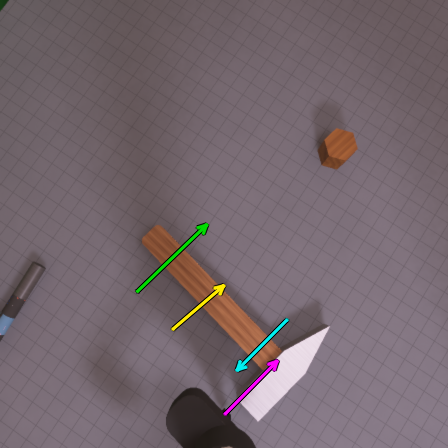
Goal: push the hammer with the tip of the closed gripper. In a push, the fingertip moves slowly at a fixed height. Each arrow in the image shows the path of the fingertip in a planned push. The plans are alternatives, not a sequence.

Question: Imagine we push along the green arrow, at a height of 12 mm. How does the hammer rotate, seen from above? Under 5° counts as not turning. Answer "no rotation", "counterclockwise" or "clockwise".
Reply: clockwise

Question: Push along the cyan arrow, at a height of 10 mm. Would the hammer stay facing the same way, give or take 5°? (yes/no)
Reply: no
